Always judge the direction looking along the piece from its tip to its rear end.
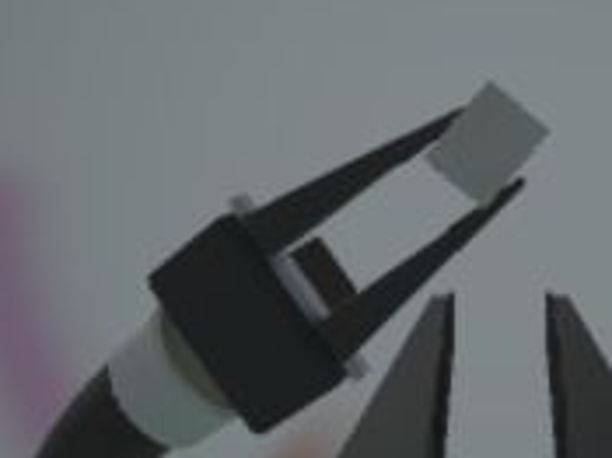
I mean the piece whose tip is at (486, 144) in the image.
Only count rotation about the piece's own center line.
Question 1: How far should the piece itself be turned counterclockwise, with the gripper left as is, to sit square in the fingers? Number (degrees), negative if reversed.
-15

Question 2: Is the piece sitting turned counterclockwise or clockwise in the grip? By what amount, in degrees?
counterclockwise, 15°
